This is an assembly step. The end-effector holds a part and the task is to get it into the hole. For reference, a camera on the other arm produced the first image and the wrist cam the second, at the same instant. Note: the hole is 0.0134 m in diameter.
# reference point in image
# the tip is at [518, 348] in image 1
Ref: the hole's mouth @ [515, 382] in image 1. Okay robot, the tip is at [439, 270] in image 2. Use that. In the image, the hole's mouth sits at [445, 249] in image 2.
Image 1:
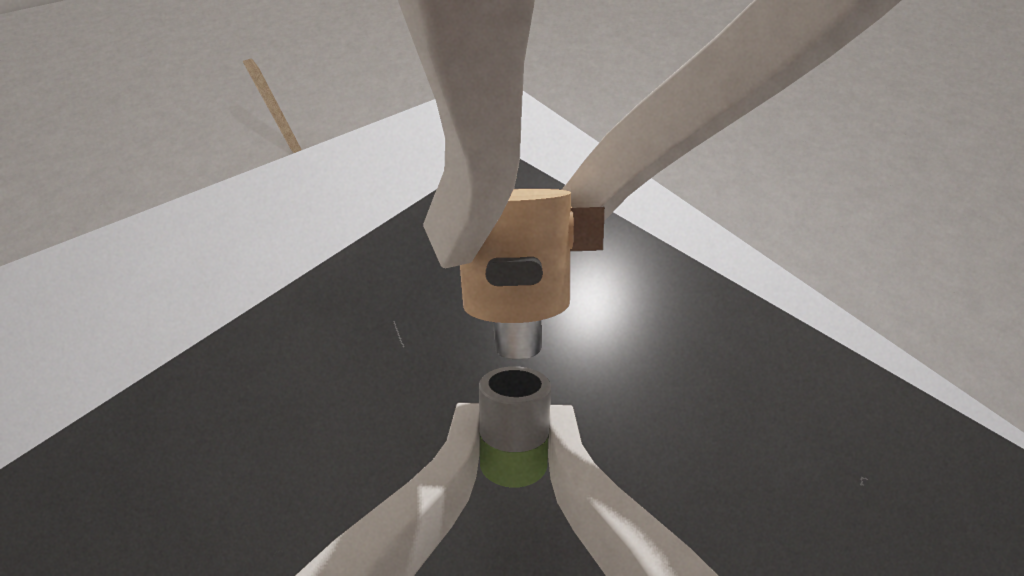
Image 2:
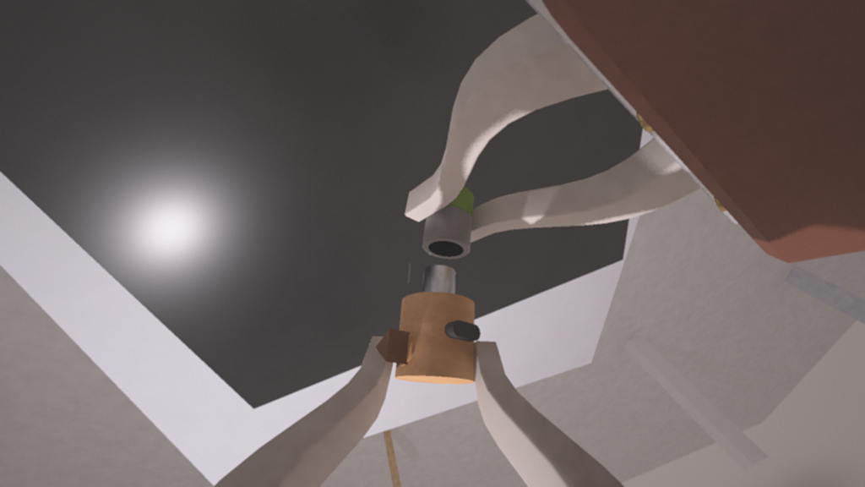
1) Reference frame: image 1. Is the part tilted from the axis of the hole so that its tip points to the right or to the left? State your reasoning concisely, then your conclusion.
Tip at [518, 348]
30 mm back along its center line: [513, 227]
If it were straight, that would be at [520, 227]
The difference has a component of 7.1 px to the left
At about 4.45 px/mm, that's 7.1 / 4.45 = 1.6 mm
Its tail end leans asin(1.6 / 30) = 3° that way, so its tip points to the right
Final answer: Right
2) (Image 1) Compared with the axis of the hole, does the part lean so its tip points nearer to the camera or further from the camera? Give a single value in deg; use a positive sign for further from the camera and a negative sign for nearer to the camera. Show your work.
If it were straight, the part would be seen about 65° from end-on
It's seen about 63° from end-on
Its tail end leans 65 - 63 = 2° nearer to the camera, so its tip points further from the camera
Final answer: 2
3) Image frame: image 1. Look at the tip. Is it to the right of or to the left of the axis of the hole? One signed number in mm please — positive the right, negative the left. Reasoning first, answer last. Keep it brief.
Tip at [518, 348], hole at [515, 382]
Gap along the axis ≈ 8.7 mm
Pushed straight in, it lands at [517, 379]
Its miss has a component of 2.7 px to the right
Scale that way ≈ 3.97 px/mm
Offset = 2.7 / 3.97 = 0.7 mm
Final answer: 0.7
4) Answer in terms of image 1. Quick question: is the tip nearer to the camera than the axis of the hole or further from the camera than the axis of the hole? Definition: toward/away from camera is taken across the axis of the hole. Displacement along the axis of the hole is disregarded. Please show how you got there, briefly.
Image 1: tip at [518, 348], hole at [515, 382]
Image 2: tip at [439, 270], hole at [445, 249]
Let g be the gap along the axis, d the offset away from image 1's camera, and s the offset to the right in image 1
s ≈ 0.7 mm
In image 1 it looks 8.3 mm out along the axis: 0.87 g + 0.5 d = 8.3
In image 2 it looks -1.4 mm across the axis (right is positive): -0.59 d - 0.81 s = -1.4
Solving: g = 8.7 mm, d = 1.4 mm
Final answer: Further
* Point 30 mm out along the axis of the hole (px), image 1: [517, 265]
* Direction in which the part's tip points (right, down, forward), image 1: [0.04, 0.95, 0.32]
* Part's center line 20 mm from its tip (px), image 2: [437, 325]
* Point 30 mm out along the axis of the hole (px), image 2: [437, 328]
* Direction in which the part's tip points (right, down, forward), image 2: [0.05, -0.89, 0.45]
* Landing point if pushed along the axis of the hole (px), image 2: [442, 249]
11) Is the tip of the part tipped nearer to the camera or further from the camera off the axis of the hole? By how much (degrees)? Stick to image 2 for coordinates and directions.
0°
